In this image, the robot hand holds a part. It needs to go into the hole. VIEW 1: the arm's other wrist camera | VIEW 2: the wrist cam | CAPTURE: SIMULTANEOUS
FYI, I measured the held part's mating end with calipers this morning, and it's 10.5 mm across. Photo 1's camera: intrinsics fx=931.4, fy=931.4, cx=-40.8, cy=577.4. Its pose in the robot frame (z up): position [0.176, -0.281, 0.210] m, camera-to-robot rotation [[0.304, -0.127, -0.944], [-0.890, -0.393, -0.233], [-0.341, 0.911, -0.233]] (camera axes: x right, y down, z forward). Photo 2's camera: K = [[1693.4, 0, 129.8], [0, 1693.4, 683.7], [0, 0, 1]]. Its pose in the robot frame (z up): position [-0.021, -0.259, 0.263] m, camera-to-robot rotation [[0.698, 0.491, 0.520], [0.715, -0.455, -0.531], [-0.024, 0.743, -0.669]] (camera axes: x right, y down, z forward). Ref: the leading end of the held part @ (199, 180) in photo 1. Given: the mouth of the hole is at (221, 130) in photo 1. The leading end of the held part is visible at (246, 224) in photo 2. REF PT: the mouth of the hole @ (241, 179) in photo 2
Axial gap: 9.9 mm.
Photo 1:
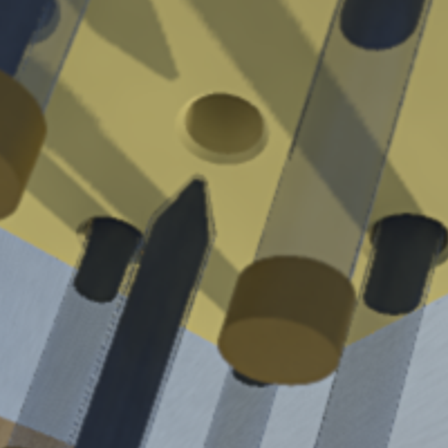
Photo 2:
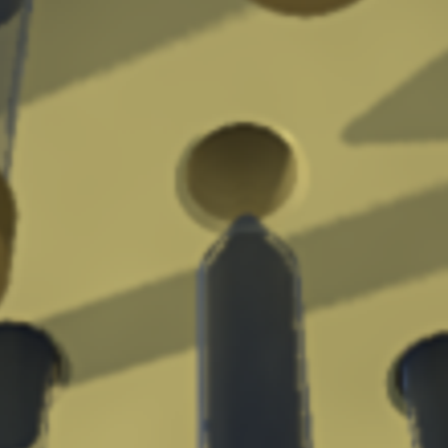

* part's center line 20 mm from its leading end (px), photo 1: (162, 287)
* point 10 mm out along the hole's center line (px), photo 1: (204, 181)
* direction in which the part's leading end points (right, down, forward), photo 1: [0.34, -0.91, 0.23]
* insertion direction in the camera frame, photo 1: [0.34, -0.91, 0.23]
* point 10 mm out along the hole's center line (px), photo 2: (243, 230)
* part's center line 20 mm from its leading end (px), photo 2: (251, 338)
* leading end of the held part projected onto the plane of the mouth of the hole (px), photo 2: (244, 173)
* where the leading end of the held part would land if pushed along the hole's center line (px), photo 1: (216, 129)
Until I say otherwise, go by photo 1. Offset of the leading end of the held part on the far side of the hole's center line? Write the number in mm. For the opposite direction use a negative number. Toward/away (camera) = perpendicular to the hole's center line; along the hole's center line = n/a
0.0
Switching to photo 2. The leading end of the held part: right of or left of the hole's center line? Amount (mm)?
0.4 mm right
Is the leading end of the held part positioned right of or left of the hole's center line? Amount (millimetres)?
0.4 mm right
